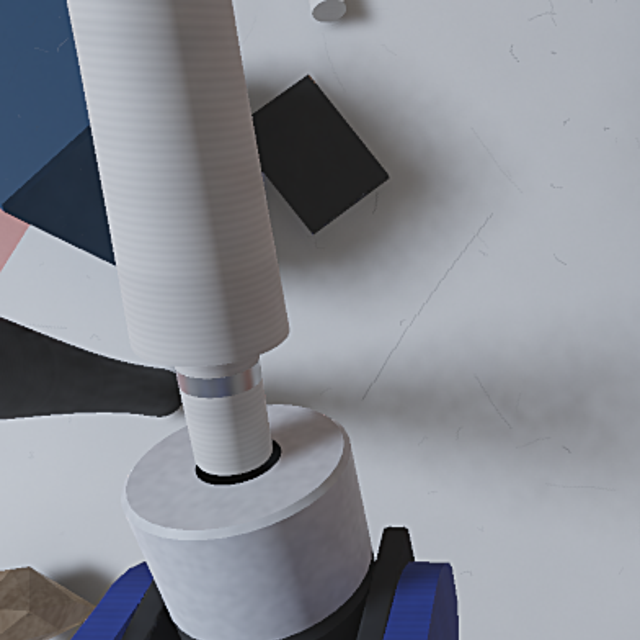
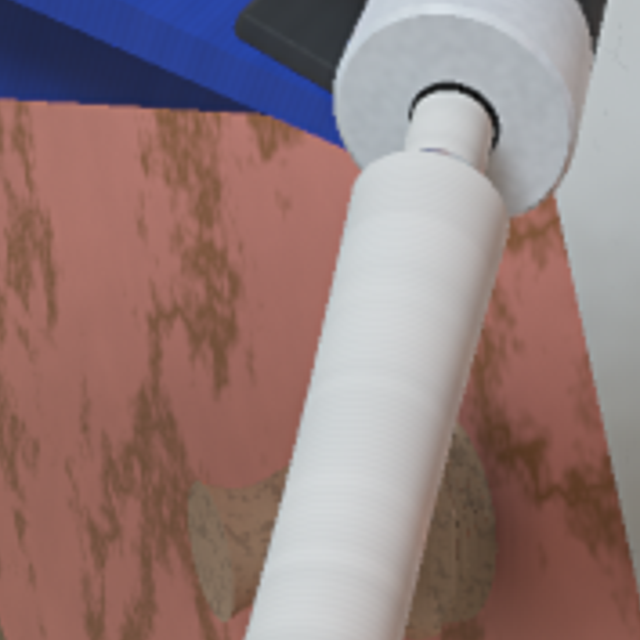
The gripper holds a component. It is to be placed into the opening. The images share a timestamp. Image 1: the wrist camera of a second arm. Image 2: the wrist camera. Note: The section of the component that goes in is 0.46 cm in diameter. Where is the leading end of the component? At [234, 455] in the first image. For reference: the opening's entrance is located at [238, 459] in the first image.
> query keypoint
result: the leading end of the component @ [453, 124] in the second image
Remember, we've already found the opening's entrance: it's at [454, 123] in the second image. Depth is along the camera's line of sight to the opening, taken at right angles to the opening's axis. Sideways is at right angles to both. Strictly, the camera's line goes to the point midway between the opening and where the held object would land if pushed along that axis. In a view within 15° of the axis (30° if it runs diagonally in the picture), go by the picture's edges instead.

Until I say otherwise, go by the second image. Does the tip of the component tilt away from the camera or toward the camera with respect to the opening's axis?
toward
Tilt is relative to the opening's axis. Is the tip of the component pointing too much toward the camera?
Yes
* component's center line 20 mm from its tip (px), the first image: [174, 120]
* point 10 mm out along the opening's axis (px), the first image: [193, 317]
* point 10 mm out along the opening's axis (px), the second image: [423, 217]
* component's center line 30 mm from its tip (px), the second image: [355, 516]
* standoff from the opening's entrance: 0 mm
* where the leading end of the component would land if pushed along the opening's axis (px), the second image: [454, 121]
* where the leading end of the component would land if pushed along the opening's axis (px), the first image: [236, 460]
